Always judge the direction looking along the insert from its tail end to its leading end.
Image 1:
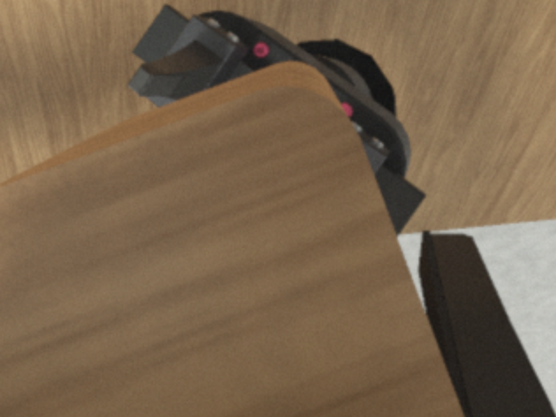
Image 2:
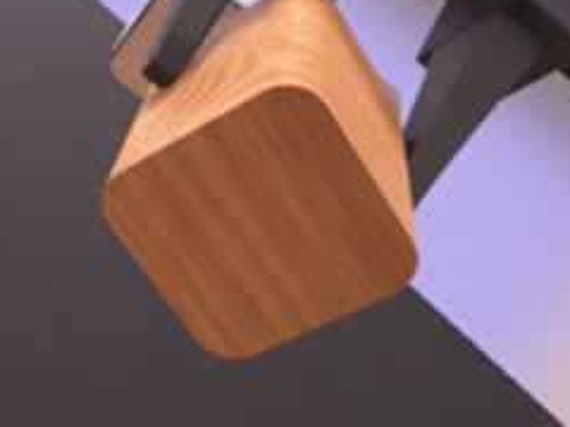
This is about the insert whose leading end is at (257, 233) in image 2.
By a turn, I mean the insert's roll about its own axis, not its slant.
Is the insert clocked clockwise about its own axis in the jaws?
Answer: No
